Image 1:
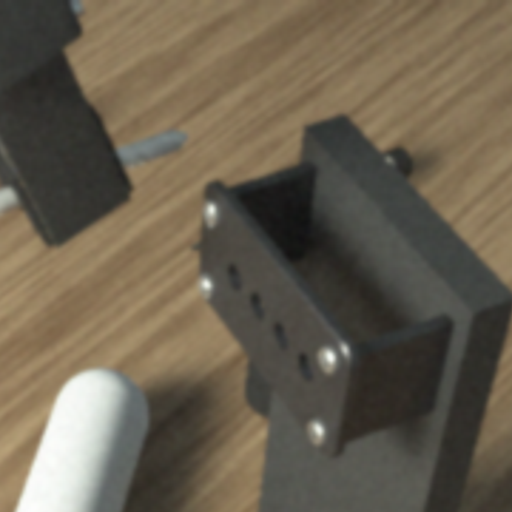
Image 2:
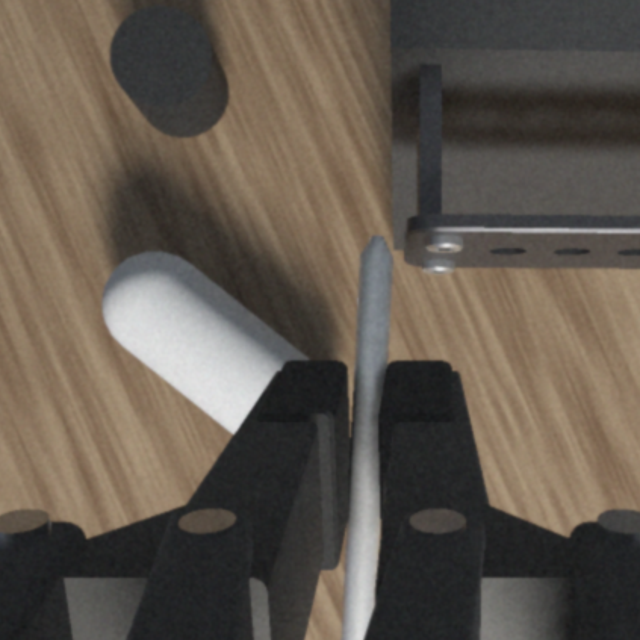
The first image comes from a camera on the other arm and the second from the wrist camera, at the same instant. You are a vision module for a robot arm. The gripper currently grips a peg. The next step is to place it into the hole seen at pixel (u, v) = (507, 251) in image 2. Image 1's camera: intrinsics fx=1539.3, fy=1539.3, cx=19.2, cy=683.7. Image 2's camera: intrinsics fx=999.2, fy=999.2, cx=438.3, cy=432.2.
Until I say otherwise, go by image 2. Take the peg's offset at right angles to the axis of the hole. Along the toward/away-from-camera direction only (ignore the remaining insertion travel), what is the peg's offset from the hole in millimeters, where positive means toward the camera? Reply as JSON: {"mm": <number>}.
{"mm": 23.1}

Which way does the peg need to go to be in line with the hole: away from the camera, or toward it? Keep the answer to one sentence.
It needs to go away from the camera.

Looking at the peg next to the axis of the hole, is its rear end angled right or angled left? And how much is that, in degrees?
3° left

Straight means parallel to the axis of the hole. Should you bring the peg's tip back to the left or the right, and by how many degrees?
The left, 3°

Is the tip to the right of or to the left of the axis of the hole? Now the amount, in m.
0.0181 m left

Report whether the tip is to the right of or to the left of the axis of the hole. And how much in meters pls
0.0181 m left

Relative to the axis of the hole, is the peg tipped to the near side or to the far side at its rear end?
Far side

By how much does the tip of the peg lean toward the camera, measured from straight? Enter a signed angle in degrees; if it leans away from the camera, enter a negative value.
5°
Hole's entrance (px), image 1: (234, 277)
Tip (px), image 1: (186, 136)
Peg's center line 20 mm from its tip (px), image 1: (94, 168)
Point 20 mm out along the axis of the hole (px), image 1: (146, 307)
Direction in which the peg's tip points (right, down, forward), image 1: [0.93, -0.36, 0.09]
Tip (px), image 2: (377, 236)
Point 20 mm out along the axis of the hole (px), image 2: (507, 383)
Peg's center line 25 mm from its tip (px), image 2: (367, 429)
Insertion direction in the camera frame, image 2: [0.00, -1.00, 0.00]
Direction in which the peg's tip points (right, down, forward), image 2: [0.06, -1.00, -0.08]
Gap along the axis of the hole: 0.0023 m
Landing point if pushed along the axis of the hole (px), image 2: (377, 218)
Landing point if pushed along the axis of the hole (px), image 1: (196, 133)
